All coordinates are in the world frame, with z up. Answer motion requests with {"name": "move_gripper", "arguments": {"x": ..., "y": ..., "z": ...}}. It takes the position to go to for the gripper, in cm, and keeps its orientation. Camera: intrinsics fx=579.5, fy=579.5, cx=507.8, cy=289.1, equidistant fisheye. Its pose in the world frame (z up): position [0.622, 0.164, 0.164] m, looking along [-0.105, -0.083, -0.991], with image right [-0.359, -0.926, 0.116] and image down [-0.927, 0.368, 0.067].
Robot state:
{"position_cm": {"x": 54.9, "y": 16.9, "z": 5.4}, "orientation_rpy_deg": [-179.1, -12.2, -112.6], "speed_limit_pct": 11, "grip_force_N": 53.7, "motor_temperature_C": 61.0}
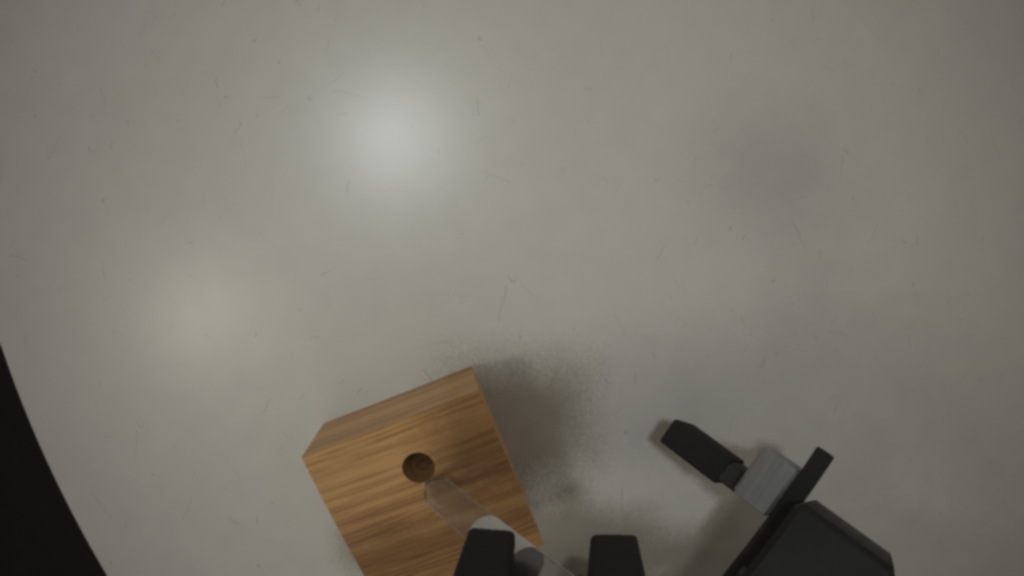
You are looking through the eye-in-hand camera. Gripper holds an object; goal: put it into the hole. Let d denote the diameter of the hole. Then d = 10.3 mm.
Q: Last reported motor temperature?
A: 61.0 C
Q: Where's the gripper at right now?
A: {"x": 54.9, "y": 16.9, "z": 5.4}
